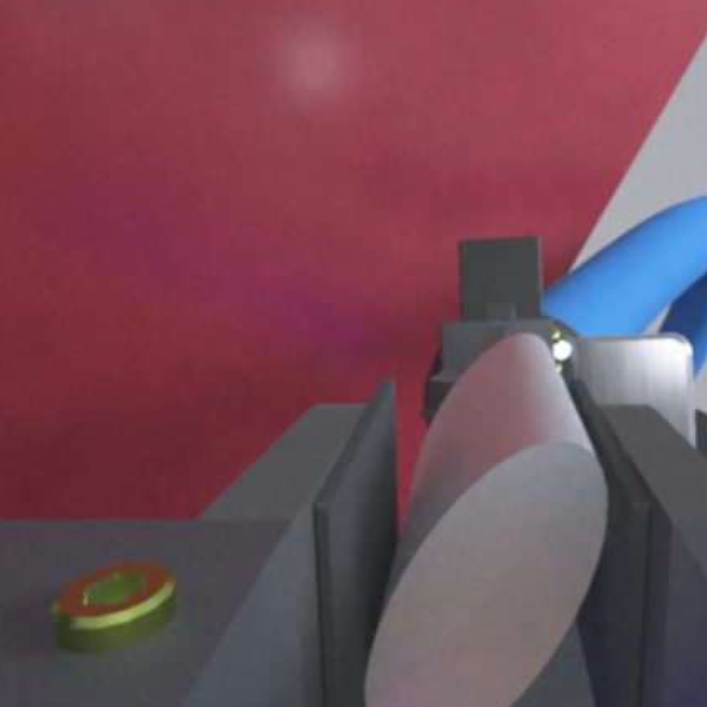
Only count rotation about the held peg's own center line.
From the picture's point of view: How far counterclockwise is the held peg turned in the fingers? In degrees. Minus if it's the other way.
-29
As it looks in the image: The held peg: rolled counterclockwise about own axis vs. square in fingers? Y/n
no
